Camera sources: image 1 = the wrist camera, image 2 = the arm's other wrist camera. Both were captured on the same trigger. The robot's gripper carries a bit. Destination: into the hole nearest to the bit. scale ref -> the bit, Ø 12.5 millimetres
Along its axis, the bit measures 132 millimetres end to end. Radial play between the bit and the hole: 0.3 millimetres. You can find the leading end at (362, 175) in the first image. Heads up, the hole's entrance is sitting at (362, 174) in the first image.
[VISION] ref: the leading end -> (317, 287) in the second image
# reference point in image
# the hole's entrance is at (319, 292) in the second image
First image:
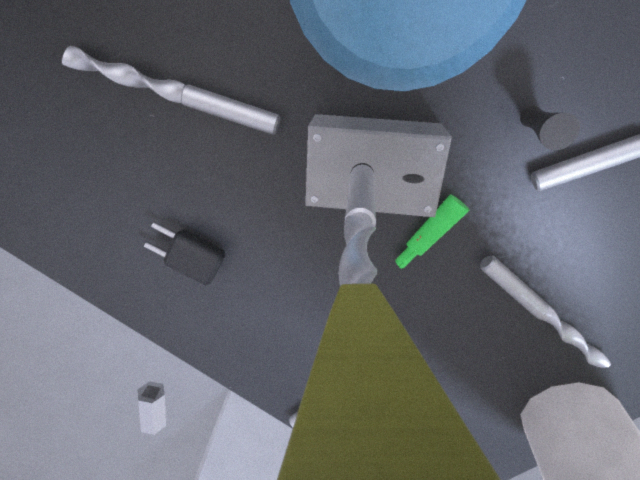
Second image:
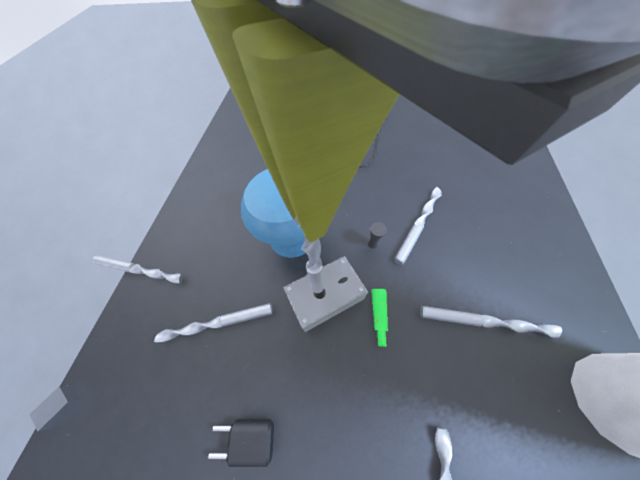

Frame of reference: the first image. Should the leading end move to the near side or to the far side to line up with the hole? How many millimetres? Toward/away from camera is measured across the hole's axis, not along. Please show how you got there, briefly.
The first image: leading end at (362, 175), hole at (362, 174)
The second image: leading end at (317, 287), hole at (319, 292)
Let g be the gap along the axis, d the offset away from the first image's camera, and s the offset to the right in the first image
s ≈ 0.0 mm
In the first image it looks 0.5 mm out along the axis: 0.32 g + 0.95 d = 0.5
In the second image it looks 5.7 mm out along the axis: 0.25 g - 0.89 d + 0.39 s = 5.7
Solving: g = 11.2 mm, d = -3.3 mm
Answer: far side, 3.3 mm
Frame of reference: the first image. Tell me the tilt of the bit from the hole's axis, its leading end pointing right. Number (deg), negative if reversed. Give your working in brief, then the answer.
Leading end at (362, 175)
50 mm back along its center line: (360, 213)
If it were straight, that would be at (360, 213)
The difference has a component of 0.0 px left
At about 2.38 px/mm, that's 0.0 / 2.38 = 0.0 mm
Its tail end leans asin(0.0 / 50) = 0° that way
Answer: 0
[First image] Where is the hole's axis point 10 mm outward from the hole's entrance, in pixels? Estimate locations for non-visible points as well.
(362, 180)
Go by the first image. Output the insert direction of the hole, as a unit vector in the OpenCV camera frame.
[0.11, -0.47, 0.88]
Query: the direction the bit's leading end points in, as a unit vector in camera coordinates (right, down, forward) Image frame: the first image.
[0.11, -0.47, 0.88]
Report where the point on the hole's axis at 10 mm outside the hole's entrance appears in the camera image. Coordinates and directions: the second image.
(319, 290)
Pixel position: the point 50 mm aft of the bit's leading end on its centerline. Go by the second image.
(314, 269)
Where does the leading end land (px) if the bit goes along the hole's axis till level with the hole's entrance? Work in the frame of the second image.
(318, 290)
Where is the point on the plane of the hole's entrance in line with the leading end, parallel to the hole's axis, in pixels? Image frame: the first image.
(362, 168)
